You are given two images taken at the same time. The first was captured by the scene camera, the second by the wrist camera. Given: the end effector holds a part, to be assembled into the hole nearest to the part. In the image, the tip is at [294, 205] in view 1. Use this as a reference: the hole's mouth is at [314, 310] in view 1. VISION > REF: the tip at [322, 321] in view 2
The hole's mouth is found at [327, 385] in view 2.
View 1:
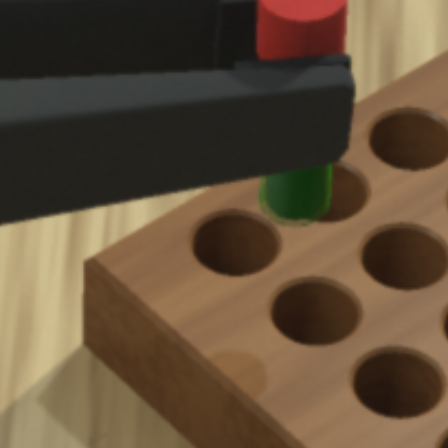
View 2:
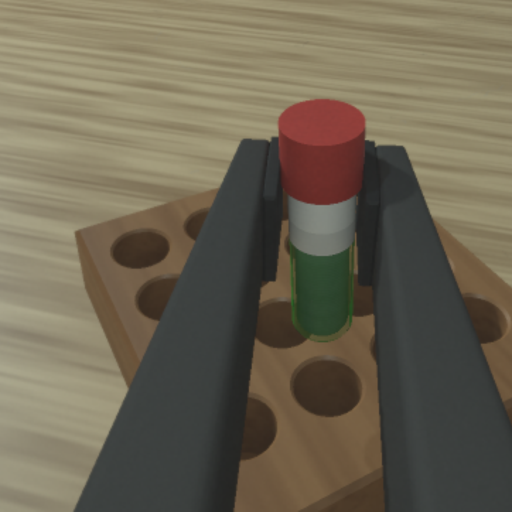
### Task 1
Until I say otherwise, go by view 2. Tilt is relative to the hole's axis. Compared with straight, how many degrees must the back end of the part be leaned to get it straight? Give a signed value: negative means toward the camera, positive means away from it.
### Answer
+2°
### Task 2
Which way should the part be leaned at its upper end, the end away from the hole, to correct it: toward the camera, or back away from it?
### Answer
Back away from it
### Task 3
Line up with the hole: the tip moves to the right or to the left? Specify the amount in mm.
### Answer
right, 2 mm
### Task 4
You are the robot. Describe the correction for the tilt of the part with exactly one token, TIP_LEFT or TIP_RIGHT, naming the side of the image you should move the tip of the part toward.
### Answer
TIP_LEFT
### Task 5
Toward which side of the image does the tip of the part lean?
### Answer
Right
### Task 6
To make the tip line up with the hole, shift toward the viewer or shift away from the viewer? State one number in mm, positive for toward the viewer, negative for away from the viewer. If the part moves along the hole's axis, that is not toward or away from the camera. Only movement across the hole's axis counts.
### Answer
-5
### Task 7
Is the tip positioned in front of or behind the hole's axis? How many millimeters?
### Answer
in front, 5 mm
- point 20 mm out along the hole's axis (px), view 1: [323, 230]
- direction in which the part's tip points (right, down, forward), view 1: [0.06, 0.66, 0.75]
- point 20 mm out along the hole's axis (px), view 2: [331, 319]
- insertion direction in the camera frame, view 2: [-0.01, 0.85, 0.53]
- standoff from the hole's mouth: 25 mm
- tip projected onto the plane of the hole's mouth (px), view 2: [318, 403]
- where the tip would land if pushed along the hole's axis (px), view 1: [285, 305]
